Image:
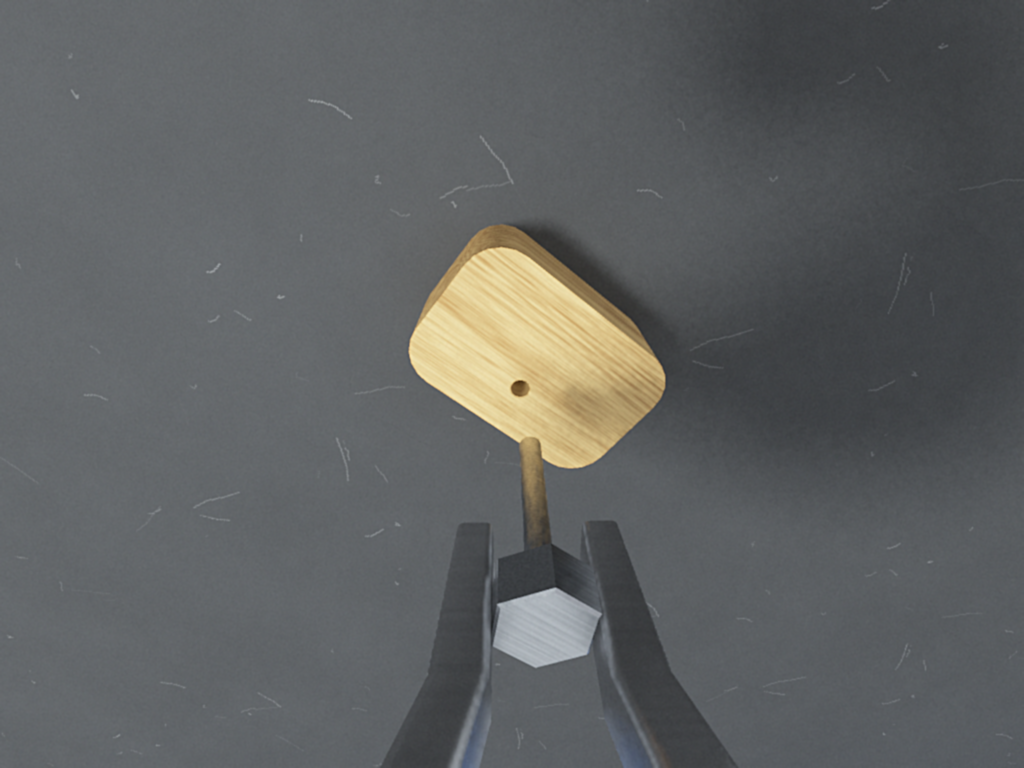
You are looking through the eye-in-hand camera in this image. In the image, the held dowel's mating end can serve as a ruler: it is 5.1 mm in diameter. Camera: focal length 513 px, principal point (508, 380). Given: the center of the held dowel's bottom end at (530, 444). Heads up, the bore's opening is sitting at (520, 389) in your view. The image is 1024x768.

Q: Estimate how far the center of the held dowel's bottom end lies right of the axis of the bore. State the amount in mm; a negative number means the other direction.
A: 2
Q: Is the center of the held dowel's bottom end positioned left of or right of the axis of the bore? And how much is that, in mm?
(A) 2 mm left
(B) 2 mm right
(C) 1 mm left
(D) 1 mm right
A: B
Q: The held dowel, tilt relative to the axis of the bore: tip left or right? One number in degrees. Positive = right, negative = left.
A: 0
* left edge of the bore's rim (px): (510, 389)
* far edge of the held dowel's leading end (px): (530, 453)
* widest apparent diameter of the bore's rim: 19 px
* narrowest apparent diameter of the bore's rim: 17 px
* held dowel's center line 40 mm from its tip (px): (540, 581)
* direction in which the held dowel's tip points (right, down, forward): [-0.01, -0.46, 0.89]
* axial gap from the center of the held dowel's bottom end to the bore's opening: 28 mm
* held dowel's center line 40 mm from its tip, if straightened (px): (540, 581)
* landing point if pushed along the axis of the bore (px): (525, 387)
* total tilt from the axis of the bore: 0°
